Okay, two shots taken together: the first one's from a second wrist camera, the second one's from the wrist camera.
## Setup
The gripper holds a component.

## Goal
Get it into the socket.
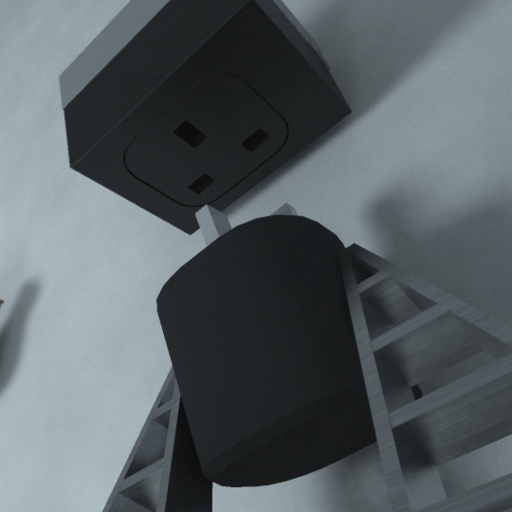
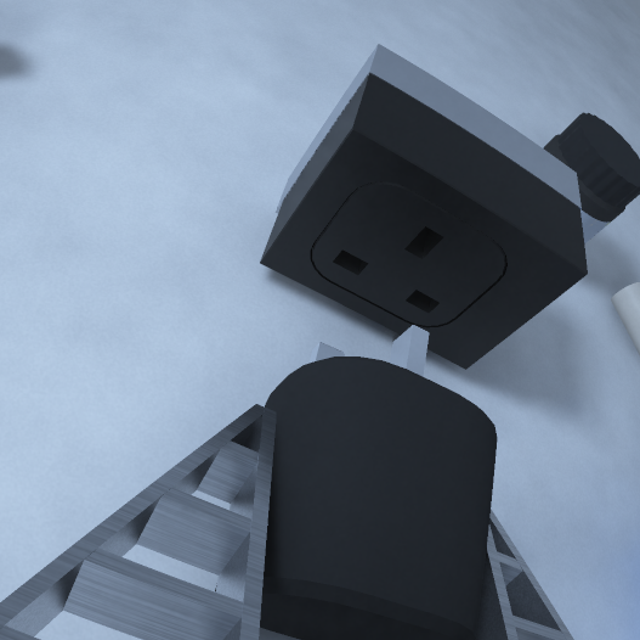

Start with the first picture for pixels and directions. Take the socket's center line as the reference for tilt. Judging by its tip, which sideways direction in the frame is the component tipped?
Left
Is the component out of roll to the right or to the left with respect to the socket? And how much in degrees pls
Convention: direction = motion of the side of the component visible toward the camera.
0 degrees
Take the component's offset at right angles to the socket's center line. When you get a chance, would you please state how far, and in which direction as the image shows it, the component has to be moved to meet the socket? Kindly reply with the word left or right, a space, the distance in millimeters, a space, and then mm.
right 0.8 mm
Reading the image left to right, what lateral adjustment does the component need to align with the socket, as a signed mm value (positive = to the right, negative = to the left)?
+0.8 mm
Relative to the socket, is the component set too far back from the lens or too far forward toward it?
Too far forward toward the lens, 0.7 mm.
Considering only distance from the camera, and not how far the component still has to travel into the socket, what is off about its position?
It is too close to the camera
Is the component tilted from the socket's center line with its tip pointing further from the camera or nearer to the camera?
nearer
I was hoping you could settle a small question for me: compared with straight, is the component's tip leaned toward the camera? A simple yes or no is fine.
Yes
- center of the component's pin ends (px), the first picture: (228, 223)
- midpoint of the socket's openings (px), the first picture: (207, 147)
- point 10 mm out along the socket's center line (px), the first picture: (215, 170)
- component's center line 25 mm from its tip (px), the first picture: (260, 301)
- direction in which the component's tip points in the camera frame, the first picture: [-0.30, -0.79, 0.53]
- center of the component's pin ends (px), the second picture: (392, 351)
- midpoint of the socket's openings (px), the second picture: (407, 261)
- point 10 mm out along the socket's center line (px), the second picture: (402, 289)
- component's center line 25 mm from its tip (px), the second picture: (374, 452)
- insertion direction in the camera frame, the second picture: [0.19, -0.82, 0.54]
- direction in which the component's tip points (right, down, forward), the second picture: [0.20, -0.86, 0.47]
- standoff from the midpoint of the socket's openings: 30.3 mm
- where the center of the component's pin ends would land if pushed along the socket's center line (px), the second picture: (408, 258)
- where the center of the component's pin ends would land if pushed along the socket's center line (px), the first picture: (204, 146)
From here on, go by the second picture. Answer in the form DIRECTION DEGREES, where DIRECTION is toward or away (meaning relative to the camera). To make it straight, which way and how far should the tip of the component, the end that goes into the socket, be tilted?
away 5
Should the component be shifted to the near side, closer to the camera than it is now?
No
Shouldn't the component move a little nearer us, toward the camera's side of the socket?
No
